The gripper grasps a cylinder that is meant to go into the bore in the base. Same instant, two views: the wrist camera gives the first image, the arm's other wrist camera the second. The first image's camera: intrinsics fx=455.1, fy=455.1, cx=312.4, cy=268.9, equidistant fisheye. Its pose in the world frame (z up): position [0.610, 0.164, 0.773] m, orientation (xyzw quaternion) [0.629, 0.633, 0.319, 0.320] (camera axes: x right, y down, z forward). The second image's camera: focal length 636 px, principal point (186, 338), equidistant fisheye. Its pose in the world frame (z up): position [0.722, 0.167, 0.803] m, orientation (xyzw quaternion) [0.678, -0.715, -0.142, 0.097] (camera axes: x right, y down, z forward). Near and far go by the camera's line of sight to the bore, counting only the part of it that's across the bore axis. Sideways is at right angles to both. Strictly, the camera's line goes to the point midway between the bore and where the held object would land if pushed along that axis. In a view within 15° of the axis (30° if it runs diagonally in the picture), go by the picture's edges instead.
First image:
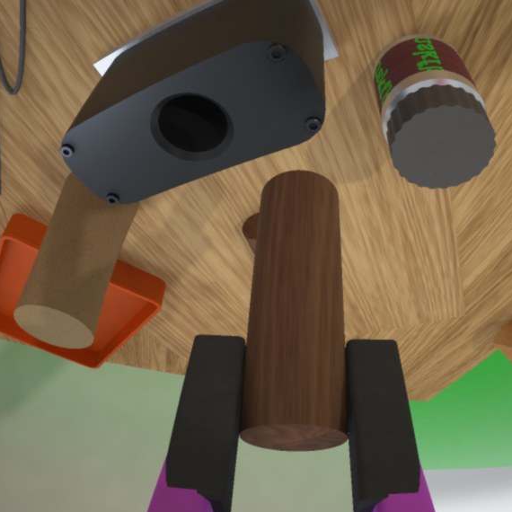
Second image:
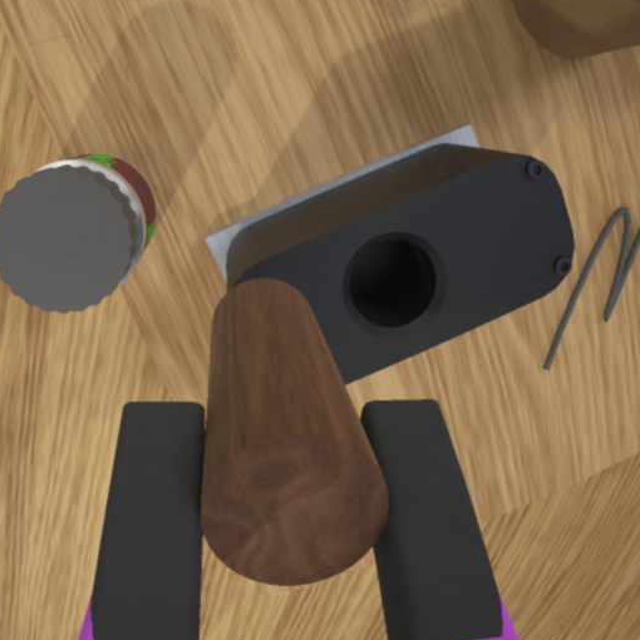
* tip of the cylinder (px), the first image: (299, 199)
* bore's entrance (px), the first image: (191, 128)
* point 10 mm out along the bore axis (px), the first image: (184, 150)
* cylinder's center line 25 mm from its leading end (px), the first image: (297, 286)
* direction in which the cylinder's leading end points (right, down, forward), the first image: [0.00, -0.81, 0.59]
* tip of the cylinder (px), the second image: (263, 328)
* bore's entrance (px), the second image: (395, 286)
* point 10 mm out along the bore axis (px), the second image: (408, 298)
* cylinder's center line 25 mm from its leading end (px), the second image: (273, 385)
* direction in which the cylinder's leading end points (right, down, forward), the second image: [0.05, -0.33, 0.94]
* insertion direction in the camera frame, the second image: [0.05, -0.33, 0.94]
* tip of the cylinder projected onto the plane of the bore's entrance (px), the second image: (255, 287)
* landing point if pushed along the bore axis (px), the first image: (302, 128)
